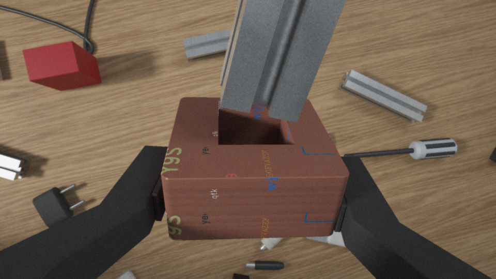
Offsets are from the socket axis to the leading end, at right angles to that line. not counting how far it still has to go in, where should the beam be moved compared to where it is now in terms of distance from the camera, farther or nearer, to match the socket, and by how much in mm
farther, 2.4 mm
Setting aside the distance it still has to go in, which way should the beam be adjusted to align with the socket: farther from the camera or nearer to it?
Farther
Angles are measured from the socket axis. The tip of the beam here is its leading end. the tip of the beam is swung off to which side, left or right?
left
